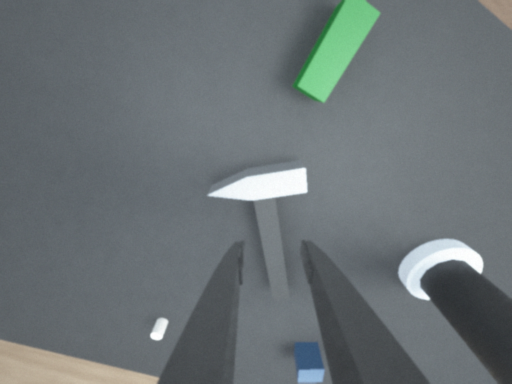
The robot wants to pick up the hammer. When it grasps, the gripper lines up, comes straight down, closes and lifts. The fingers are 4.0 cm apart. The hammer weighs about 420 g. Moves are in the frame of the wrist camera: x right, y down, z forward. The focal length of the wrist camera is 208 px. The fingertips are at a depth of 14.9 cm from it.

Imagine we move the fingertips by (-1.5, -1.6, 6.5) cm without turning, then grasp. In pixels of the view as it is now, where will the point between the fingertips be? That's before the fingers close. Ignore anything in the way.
(253, 214)

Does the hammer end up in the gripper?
No
